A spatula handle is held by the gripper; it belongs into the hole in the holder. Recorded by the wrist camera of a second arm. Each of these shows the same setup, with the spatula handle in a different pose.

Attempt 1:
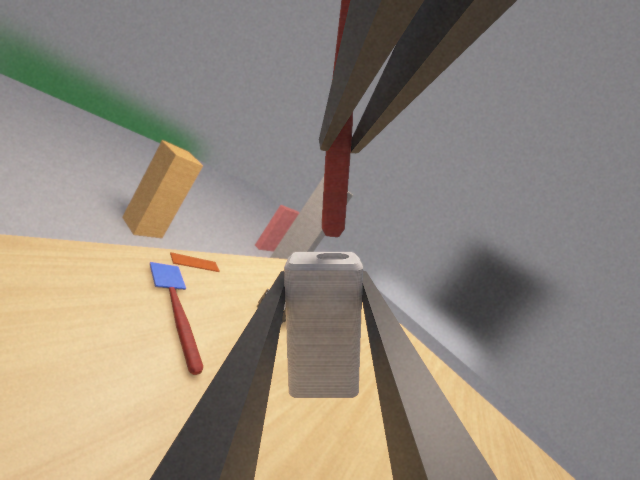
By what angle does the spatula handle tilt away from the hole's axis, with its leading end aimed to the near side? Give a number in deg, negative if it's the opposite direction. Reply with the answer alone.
0
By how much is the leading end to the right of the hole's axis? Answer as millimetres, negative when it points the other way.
-0.2
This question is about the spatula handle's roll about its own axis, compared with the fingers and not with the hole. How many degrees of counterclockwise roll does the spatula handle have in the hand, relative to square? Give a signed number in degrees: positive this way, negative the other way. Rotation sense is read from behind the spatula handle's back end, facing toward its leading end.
-27
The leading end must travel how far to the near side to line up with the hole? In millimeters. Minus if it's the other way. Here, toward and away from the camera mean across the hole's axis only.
3.6
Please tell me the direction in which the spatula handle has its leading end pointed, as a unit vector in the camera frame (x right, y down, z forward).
[-0.06, 0.97, 0.23]

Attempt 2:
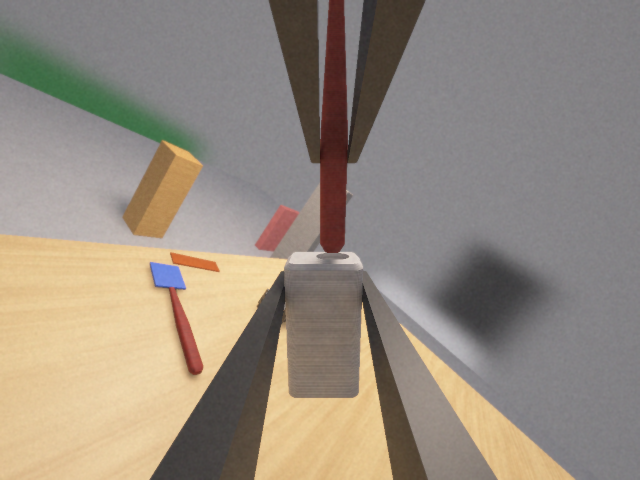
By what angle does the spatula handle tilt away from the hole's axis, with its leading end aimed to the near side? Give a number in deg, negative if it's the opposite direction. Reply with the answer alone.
-2
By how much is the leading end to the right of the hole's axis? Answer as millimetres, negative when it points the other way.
-0.2
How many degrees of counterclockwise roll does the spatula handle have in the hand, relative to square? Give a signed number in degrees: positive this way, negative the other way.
0
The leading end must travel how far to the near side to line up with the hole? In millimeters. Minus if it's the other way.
-4.7
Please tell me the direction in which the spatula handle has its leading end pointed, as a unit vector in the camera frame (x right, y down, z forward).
[-0.01, 0.97, 0.26]

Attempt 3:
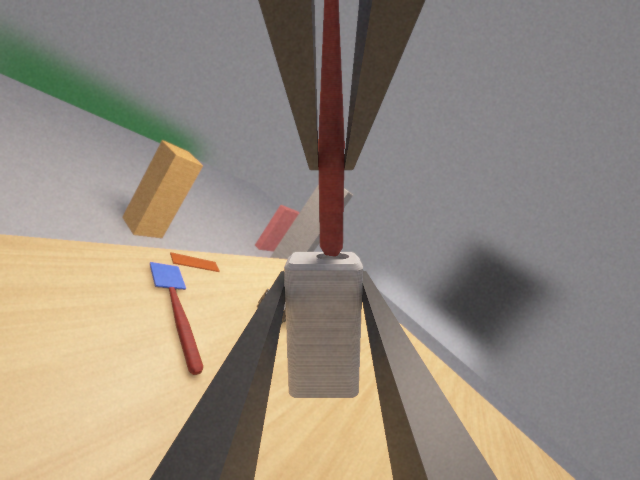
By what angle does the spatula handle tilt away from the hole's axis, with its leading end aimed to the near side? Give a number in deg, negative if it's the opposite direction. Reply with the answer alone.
-6
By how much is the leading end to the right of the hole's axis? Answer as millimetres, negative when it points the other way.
-0.7
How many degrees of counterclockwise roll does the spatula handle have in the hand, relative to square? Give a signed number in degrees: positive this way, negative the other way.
-23
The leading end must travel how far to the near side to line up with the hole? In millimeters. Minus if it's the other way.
-0.1
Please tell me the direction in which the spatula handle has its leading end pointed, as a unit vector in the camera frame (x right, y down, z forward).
[0.01, 0.95, 0.32]

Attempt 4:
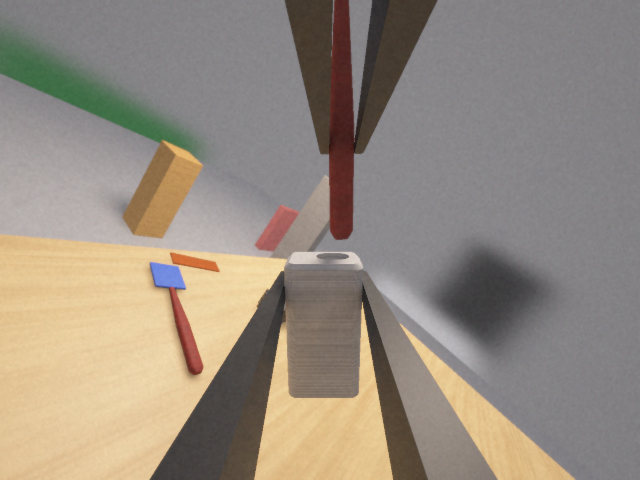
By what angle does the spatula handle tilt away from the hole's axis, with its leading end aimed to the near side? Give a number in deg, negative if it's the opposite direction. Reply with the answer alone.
-4
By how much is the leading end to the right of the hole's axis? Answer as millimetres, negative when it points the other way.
4.2
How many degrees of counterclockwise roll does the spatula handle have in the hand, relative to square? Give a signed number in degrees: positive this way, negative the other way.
19
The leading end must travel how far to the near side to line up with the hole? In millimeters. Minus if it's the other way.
3.2
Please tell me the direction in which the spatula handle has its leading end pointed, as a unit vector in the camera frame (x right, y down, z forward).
[0.02, 0.96, 0.28]

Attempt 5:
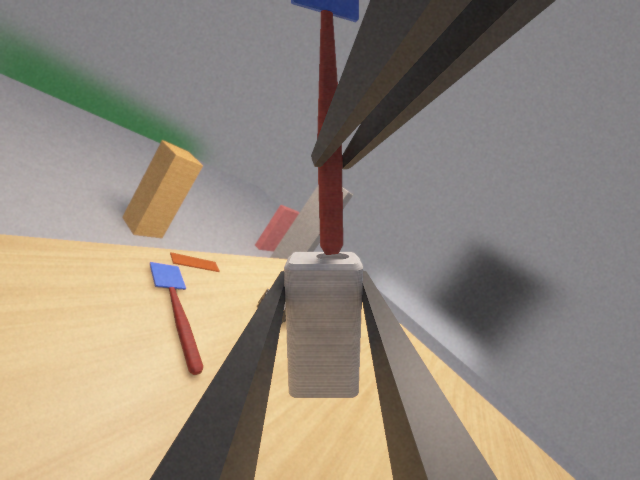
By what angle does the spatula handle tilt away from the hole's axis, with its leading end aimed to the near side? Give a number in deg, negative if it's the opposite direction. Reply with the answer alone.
3
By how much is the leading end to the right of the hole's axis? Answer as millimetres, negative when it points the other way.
-0.3
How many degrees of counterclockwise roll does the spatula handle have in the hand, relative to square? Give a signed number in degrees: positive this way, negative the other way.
-8
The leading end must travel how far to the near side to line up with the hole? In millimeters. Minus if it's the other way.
-2.2
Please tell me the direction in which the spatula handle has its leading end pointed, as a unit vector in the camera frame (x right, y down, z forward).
[0.03, 0.99, 0.17]

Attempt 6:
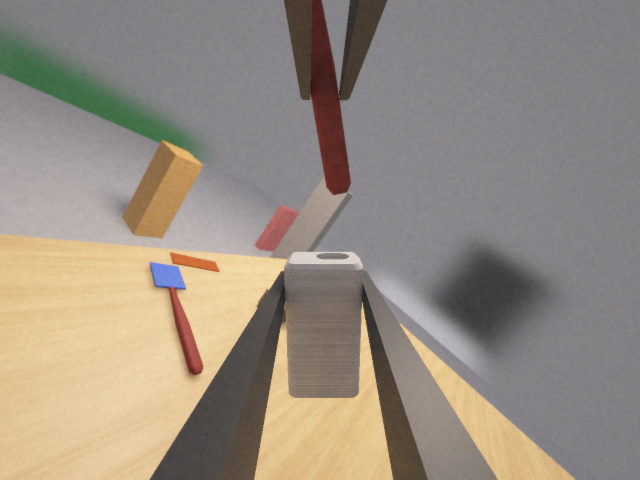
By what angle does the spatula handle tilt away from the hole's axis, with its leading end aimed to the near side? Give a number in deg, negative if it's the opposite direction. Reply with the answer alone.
-5
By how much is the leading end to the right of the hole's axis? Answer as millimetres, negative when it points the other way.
3.2
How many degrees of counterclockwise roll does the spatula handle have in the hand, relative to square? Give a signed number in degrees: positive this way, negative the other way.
0
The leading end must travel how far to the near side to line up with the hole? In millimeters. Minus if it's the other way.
0.9
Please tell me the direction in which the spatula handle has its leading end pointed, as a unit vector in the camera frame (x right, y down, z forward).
[0.17, 0.94, 0.29]

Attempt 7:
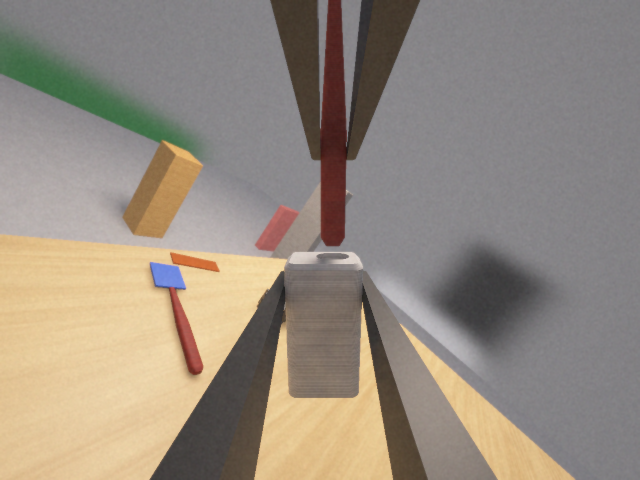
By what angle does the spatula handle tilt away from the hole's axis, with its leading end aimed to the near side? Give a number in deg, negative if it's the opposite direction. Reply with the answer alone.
0
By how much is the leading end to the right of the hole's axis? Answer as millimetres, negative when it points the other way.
0.0
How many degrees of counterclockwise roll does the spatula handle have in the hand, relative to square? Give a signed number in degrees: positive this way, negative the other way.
0
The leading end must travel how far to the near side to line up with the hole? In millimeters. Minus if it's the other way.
0.0
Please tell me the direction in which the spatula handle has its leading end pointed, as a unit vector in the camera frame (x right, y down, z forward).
[0.00, 0.98, 0.22]

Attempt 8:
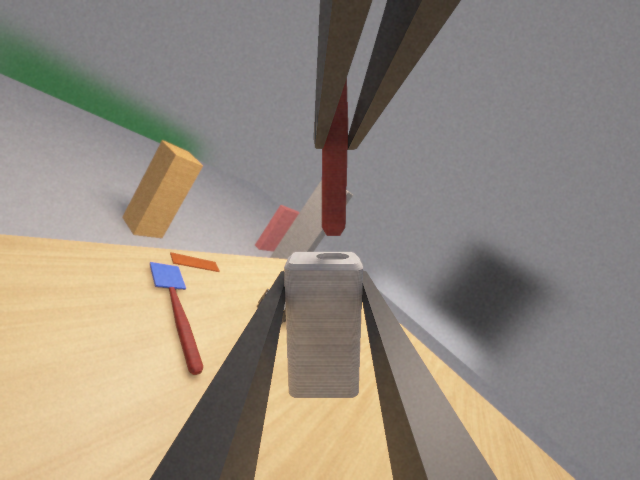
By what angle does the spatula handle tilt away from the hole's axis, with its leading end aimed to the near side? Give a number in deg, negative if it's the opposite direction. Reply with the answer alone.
0
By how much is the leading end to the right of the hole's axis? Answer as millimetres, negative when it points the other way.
0.3
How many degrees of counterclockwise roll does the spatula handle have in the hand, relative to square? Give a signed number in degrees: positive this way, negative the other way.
-12
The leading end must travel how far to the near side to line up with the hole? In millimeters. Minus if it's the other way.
1.5
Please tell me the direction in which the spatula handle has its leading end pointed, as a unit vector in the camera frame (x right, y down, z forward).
[-0.01, 0.98, 0.22]
